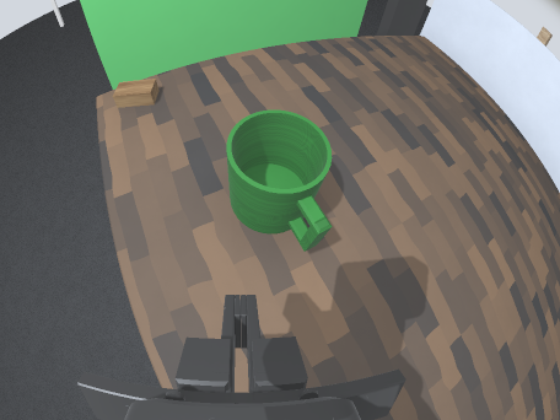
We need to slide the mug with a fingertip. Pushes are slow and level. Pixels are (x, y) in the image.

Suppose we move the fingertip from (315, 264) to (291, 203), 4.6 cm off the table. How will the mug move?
It slides along with almost no turn.
